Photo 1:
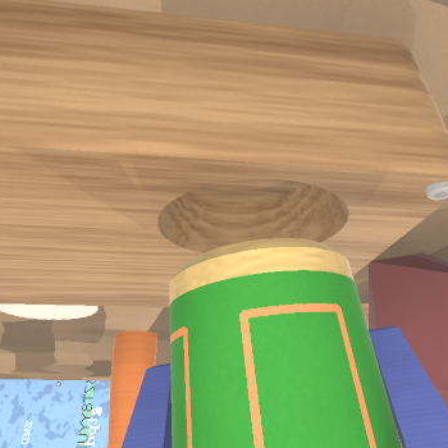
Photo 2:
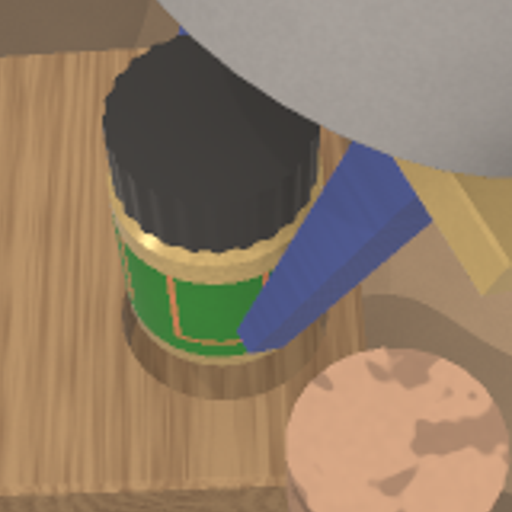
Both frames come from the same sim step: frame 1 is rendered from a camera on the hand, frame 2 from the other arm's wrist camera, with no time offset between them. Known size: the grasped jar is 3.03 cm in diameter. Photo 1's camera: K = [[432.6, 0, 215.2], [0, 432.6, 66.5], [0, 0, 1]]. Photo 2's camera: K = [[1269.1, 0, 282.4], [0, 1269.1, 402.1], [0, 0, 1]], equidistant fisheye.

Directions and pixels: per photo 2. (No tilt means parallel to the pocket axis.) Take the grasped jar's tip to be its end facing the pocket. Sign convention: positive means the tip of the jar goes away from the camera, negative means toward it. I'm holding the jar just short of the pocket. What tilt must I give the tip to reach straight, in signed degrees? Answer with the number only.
-4
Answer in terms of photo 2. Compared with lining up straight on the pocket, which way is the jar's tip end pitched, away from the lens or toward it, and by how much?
Away from the lens, 4°
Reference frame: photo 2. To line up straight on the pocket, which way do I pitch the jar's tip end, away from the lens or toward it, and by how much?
Toward the lens, 4°
